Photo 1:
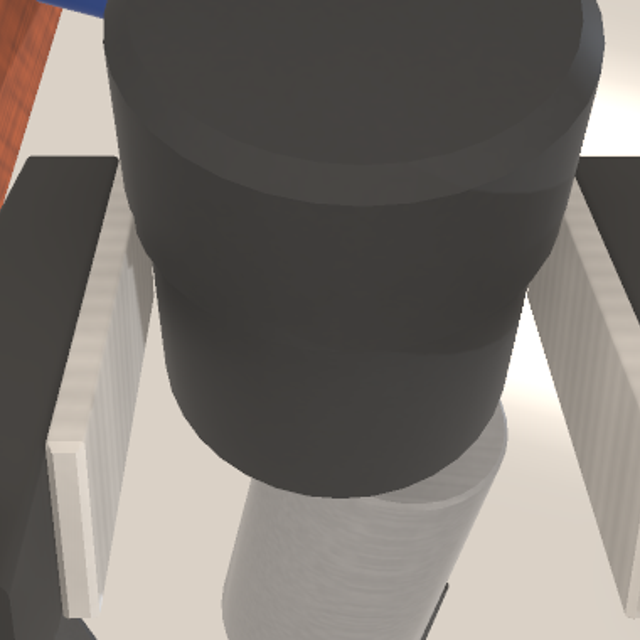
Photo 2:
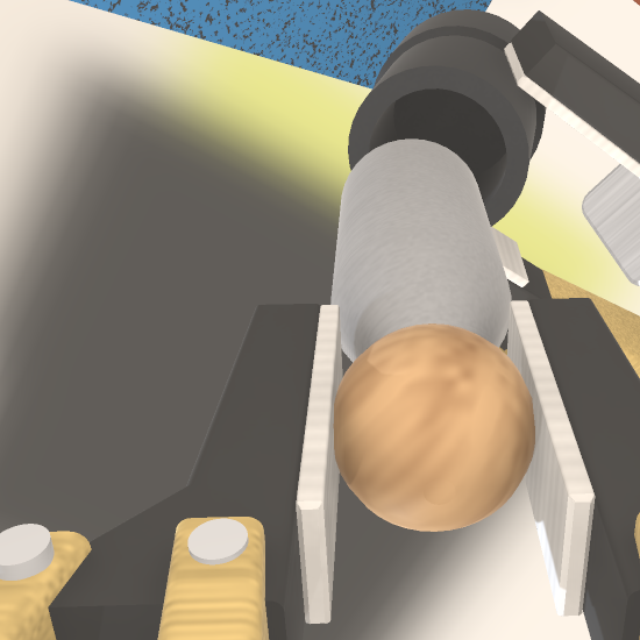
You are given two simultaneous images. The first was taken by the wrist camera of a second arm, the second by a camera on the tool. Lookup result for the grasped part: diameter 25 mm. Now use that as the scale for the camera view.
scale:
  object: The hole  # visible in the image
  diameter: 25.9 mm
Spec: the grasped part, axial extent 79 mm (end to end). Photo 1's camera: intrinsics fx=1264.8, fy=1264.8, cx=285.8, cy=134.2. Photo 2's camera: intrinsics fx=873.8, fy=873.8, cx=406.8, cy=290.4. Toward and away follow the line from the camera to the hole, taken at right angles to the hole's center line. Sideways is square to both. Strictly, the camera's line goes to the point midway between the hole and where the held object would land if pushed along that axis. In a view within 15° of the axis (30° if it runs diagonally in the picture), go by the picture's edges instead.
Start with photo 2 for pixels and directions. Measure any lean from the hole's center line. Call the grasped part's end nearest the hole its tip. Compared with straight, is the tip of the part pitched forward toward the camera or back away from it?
The tip is pitched back away from the camera.
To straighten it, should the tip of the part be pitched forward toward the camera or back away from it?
The tip should be pitched forward toward the camera.
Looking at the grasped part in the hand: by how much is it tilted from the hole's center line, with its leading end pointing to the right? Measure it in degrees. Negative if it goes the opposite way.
-10
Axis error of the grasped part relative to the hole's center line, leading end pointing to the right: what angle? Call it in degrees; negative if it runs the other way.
-10
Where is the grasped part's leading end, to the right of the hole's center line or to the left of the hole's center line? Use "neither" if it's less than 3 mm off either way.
neither
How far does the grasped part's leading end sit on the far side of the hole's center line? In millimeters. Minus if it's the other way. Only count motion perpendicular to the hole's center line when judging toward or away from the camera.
6.4
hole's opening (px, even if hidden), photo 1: x=335, y=339
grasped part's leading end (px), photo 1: x=393, y=405
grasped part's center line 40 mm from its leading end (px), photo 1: x=321, y=606
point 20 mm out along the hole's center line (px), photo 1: x=330, y=440
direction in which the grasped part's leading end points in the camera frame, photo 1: [0.17, -0.76, -0.62]
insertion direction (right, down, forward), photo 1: [0.00, -0.68, -0.74]
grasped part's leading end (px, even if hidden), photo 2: x=410, y=205
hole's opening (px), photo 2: x=437, y=157
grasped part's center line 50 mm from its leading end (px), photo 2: x=424, y=344
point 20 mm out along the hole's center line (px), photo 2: x=418, y=198
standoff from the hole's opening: 10.3 mm
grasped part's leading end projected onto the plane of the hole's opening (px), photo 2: x=420, y=184
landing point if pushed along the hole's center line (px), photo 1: x=399, y=351
